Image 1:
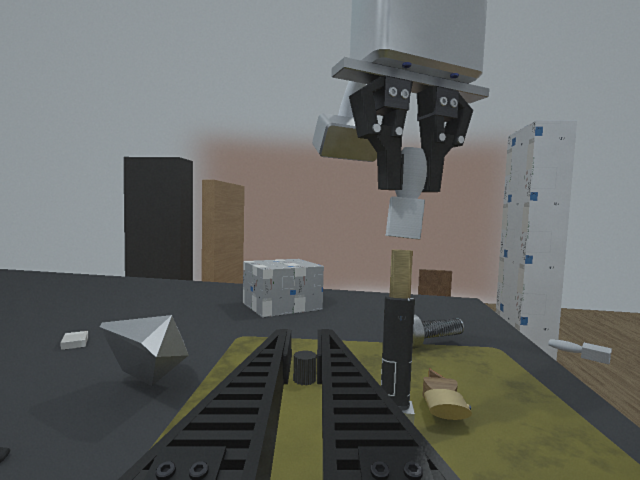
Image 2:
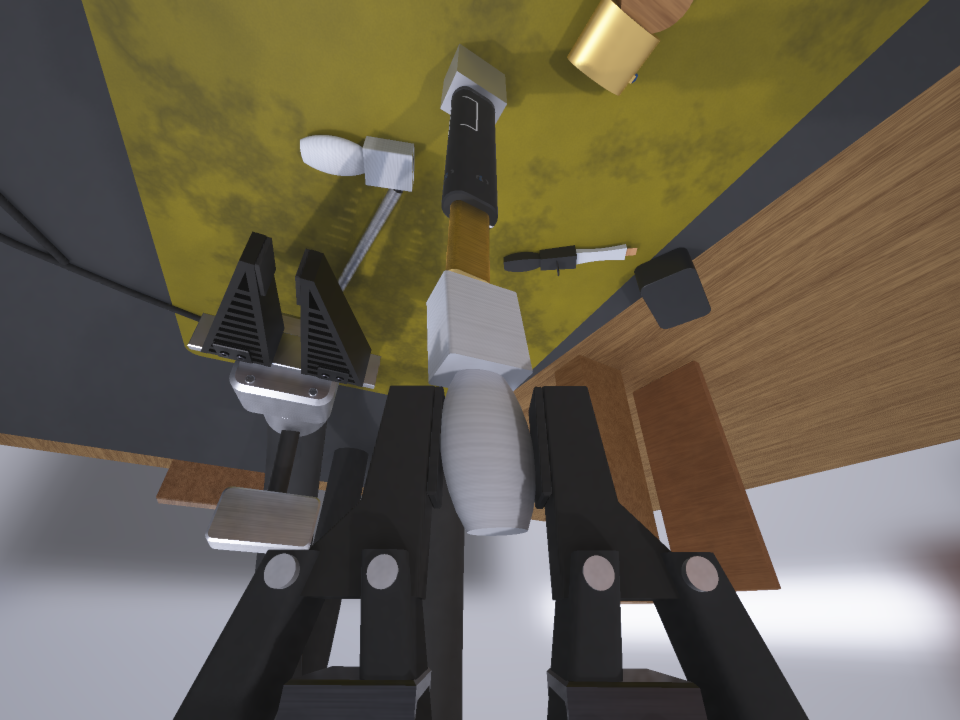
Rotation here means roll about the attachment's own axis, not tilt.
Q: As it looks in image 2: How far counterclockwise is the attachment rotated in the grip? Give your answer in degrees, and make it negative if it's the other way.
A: -28
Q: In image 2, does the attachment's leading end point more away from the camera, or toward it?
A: Away
